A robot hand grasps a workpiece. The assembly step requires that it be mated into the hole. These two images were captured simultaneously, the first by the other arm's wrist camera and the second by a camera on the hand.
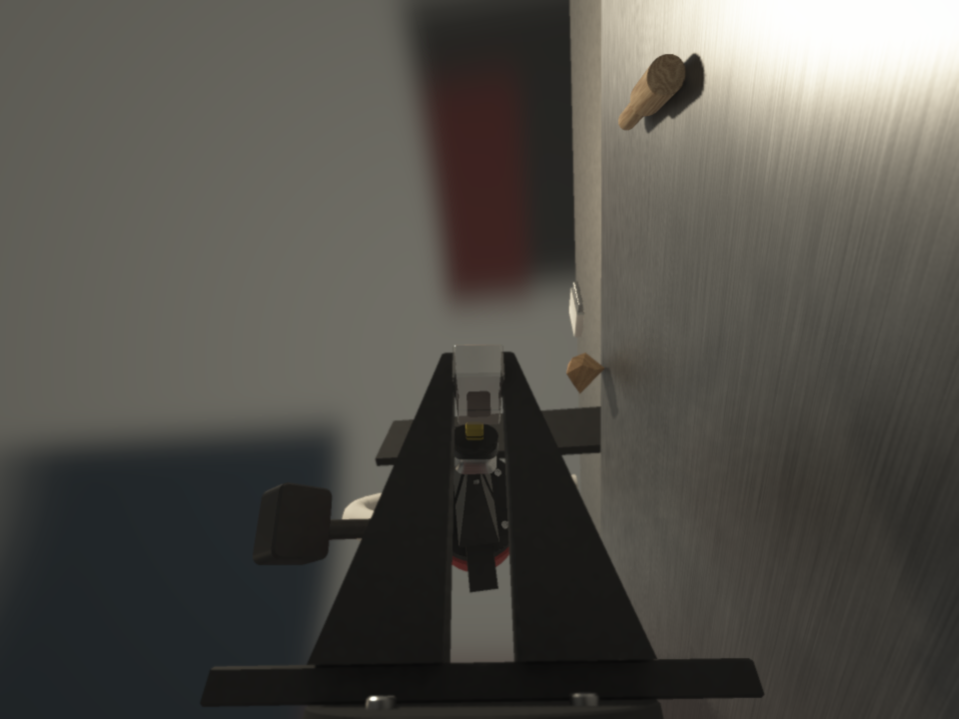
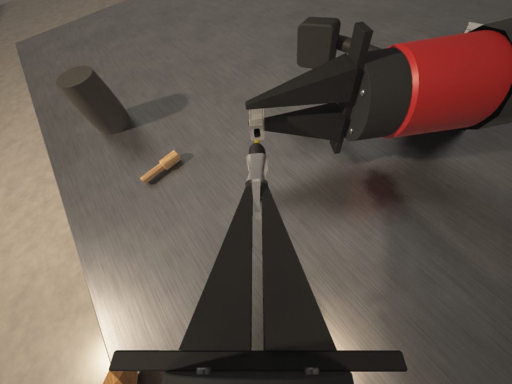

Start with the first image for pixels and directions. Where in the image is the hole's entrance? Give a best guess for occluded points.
[478, 410]

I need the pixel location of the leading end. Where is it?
[474, 425]

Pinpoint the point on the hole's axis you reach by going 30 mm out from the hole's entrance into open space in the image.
[479, 439]

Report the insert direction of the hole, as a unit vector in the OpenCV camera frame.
[0.00, -0.53, -0.85]

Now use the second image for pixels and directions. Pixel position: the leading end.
[257, 142]

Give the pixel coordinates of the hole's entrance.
[257, 133]

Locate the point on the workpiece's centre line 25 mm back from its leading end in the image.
[257, 167]

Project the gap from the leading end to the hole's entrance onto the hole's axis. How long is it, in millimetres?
13 mm

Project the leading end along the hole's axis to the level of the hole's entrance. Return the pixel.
[257, 131]

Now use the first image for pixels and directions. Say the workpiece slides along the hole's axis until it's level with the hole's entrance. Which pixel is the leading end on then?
[473, 411]

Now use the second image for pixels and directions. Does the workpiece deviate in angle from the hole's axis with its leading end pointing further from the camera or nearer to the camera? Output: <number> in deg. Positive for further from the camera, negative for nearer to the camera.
0

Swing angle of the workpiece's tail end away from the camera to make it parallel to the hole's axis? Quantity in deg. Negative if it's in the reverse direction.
0

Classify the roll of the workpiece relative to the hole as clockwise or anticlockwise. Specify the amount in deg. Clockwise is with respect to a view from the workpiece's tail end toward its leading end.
0 deg

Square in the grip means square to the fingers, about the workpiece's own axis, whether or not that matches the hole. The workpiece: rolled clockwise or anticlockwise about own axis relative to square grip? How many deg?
6 deg anticlockwise

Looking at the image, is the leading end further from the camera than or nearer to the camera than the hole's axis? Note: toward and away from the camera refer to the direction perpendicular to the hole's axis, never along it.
Nearer

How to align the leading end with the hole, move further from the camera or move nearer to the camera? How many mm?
2 mm further
